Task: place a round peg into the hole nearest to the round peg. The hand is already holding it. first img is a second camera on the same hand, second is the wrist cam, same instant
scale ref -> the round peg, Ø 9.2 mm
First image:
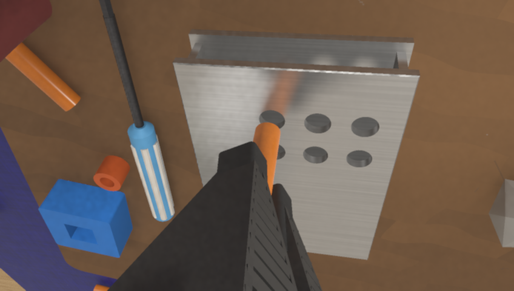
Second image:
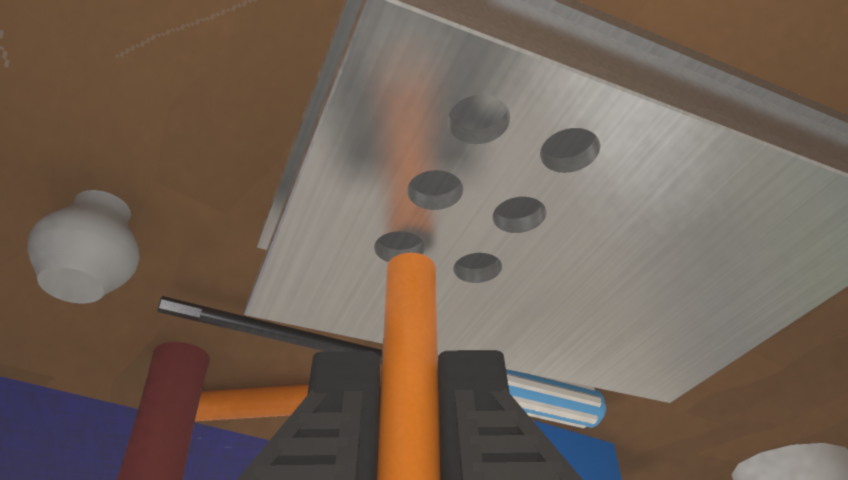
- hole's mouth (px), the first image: (271, 120)
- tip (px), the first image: (267, 132)
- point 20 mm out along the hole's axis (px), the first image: (262, 161)
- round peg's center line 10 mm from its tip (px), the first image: (264, 151)
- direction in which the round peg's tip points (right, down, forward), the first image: [0.14, -0.69, 0.71]
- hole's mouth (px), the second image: (399, 248)
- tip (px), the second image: (411, 269)
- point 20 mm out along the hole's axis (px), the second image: (399, 339)
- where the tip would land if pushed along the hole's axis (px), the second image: (411, 255)
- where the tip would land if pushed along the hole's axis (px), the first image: (269, 125)

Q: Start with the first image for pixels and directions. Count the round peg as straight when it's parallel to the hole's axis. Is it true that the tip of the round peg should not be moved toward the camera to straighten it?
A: No

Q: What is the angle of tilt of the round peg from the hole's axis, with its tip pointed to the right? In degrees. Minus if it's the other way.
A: -1.7

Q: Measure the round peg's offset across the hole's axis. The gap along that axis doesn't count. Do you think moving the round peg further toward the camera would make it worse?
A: No

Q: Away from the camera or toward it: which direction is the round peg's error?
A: Away from the camera.

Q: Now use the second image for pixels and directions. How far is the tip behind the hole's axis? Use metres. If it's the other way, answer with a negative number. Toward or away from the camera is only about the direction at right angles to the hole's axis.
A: 0.0021

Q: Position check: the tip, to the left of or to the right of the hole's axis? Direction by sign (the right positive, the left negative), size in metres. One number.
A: 0.0022

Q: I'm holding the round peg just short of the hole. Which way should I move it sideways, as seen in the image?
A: Left.
